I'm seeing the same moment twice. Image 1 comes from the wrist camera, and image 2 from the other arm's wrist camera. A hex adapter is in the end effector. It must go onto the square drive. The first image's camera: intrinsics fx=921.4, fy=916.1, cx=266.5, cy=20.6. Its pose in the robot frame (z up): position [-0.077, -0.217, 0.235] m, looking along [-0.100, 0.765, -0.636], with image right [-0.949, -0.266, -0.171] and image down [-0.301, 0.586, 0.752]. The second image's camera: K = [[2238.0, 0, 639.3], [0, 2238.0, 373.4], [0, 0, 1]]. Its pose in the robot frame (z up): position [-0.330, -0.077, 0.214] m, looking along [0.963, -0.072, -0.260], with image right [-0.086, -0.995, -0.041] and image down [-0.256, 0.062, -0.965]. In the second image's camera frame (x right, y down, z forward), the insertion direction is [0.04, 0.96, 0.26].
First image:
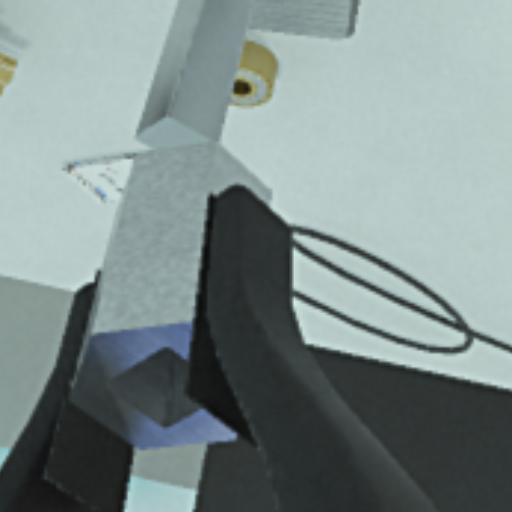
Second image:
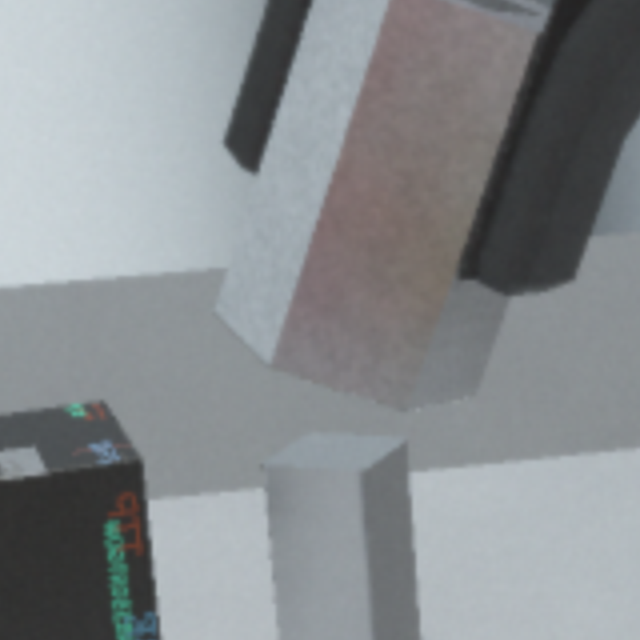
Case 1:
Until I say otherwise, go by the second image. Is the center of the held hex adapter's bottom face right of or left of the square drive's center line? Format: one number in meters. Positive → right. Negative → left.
0.0019

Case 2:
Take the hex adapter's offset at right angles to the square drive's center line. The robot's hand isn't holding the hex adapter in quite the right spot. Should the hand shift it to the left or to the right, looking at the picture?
It should shift it to the left.

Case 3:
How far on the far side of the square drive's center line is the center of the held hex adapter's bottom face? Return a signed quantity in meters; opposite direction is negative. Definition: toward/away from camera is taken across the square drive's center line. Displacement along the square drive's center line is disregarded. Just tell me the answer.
-0.0060

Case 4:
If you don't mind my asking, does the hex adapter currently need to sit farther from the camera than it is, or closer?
farther

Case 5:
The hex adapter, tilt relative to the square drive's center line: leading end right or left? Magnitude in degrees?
Left, 22°

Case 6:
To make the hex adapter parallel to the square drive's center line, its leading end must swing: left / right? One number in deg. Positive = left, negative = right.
-22

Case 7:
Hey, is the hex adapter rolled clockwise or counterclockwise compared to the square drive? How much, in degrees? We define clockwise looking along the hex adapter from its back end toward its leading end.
Clockwise, 8°

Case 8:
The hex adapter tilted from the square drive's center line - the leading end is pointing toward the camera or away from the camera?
Away

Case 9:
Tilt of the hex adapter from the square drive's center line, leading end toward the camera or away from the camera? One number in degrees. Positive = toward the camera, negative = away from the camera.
-4
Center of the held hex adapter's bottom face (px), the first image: [193, 200]
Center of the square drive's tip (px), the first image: [176, 141]
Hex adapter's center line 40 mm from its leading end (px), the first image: [167, 377]
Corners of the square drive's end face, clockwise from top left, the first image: [132, 138], [167, 115], [220, 145], [184, 166]
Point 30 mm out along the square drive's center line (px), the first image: [136, 284]
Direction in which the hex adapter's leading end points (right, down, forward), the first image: [0.02, -0.49, 0.87]
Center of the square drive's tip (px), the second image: [335, 451]
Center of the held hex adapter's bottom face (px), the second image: [345, 357]
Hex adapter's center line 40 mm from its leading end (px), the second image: [461, 10]
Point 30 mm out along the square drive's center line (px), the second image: [314, 190]
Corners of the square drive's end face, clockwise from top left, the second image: [259, 464], [309, 432], [409, 438], [363, 471]
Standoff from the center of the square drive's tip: 0.0124 m
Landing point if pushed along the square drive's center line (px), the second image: [353, 465]
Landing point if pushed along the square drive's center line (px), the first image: [207, 144]
